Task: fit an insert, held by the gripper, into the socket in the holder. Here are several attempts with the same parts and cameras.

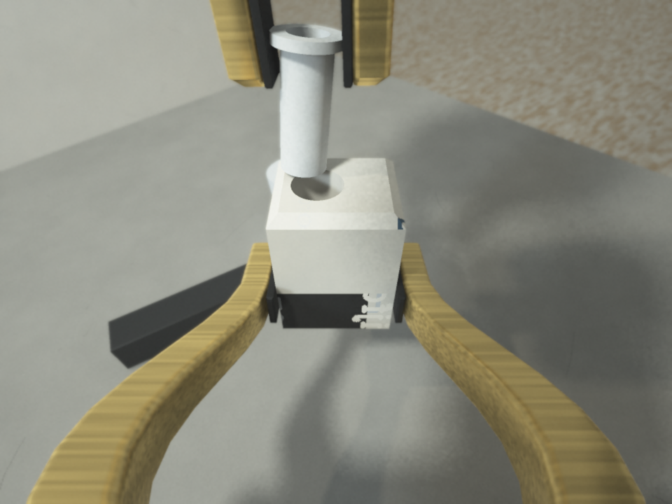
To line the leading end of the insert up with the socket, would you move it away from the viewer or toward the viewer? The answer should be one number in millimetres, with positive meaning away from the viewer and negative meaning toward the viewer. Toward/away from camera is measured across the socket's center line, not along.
-6.5

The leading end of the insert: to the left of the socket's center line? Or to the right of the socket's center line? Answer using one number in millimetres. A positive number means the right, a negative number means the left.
-2.9

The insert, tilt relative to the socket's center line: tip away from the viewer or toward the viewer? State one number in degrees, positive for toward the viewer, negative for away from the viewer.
+4
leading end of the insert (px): (303, 165)
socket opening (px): (317, 184)
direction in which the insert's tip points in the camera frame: [-0.08, 0.75, 0.65]
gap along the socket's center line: 0.7 mm

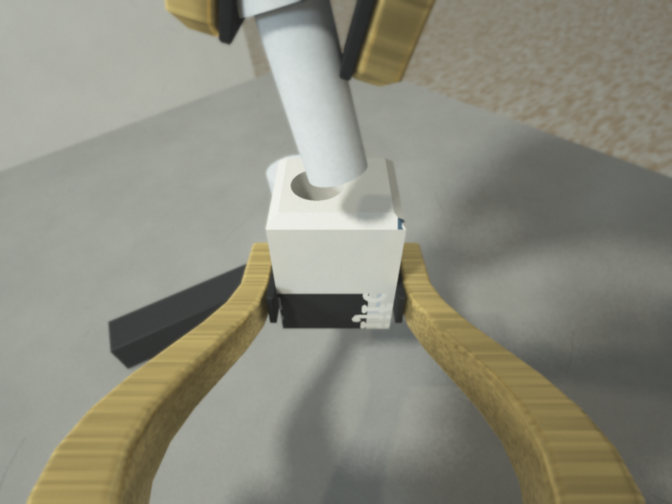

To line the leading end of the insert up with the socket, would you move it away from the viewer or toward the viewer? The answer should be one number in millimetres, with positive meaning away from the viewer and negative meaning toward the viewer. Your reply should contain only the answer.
+14.2

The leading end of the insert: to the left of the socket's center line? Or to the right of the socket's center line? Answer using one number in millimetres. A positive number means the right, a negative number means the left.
+4.0

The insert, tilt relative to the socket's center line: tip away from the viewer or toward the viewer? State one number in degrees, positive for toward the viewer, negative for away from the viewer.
+9
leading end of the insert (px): (337, 171)
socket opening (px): (317, 184)
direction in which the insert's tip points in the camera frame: [0.26, 0.78, 0.57]
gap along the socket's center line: 12.5 mm

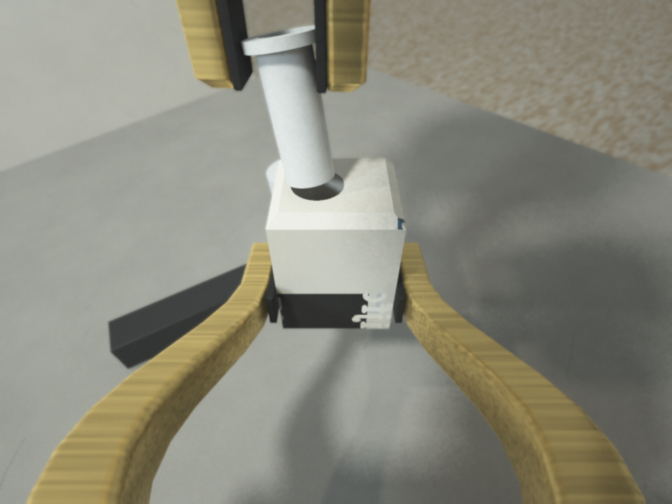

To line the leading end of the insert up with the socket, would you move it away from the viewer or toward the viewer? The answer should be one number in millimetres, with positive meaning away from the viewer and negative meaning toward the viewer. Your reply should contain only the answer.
+0.4

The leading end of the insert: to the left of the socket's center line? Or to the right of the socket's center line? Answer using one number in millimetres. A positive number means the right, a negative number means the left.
-1.4

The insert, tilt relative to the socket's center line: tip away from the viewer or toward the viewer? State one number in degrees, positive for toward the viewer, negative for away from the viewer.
+11
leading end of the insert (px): (310, 177)
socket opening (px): (317, 184)
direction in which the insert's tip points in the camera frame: [0.16, 0.81, 0.56]
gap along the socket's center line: 2.3 mm

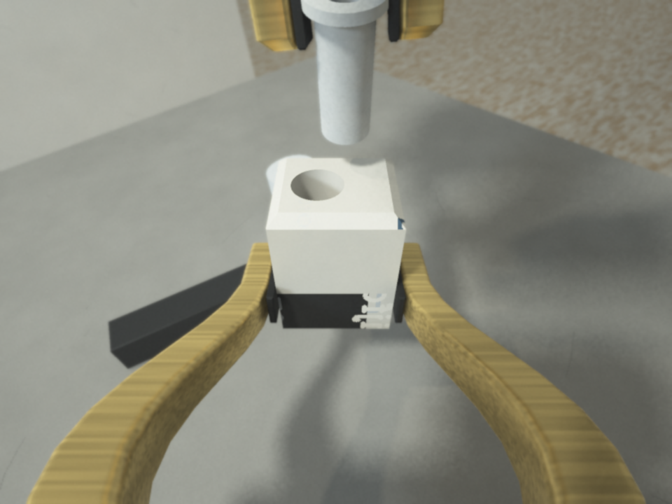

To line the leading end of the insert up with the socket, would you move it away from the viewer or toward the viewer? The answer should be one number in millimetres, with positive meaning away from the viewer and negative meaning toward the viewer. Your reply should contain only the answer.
-7.7

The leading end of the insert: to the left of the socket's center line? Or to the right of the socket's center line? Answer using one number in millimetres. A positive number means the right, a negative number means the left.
+6.3

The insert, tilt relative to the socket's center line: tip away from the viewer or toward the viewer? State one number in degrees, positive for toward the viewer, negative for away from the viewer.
-14
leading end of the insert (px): (345, 127)
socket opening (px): (317, 184)
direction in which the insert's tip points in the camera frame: [0.02, 0.52, 0.85]
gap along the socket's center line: 9.4 mm

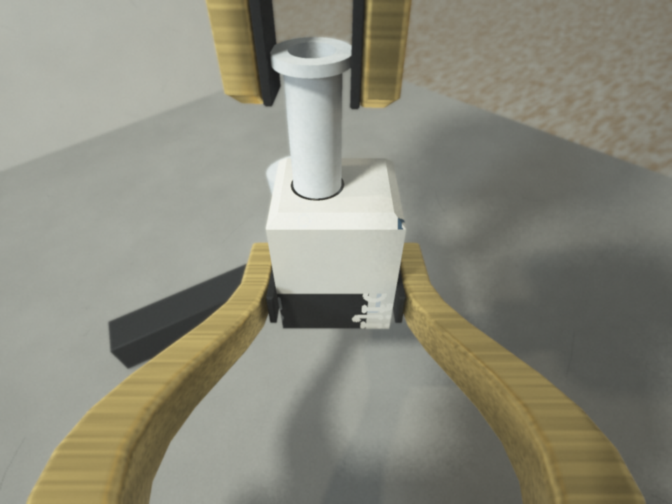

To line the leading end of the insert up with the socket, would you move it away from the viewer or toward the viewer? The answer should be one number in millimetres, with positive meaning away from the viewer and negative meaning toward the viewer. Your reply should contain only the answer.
0.0

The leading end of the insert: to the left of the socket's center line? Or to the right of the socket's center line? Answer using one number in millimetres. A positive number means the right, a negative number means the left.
0.0

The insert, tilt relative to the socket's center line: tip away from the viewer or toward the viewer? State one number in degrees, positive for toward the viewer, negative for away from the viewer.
0
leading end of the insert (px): (317, 183)
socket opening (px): (317, 184)
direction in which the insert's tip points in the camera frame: [0.00, 0.71, 0.71]
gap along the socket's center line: 0.2 mm

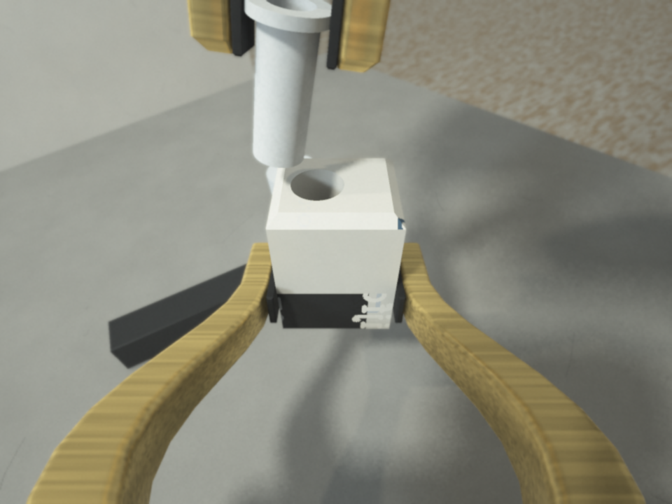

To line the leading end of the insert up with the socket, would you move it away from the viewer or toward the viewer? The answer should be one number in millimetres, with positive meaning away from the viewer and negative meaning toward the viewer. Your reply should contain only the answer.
-1.2

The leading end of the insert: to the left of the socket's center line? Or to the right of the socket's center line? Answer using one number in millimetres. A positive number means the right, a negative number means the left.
-7.7

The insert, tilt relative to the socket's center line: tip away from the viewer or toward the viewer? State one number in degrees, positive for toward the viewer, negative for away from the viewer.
-2
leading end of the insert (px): (278, 153)
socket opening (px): (317, 184)
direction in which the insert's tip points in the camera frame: [-0.17, 0.69, 0.70]
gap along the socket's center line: 7.5 mm

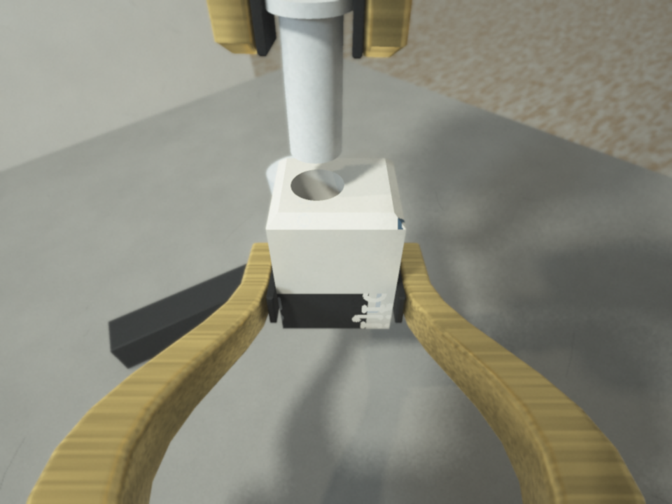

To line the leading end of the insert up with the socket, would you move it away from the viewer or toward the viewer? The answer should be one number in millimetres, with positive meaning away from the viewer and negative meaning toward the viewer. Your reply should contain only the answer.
0.0

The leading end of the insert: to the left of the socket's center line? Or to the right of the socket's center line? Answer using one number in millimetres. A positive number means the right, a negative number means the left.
+0.1

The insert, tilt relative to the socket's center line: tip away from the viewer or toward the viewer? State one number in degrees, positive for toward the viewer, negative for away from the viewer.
0
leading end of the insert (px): (316, 149)
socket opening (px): (317, 184)
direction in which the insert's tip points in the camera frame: [0.00, 0.71, 0.71]
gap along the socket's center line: 8.6 mm
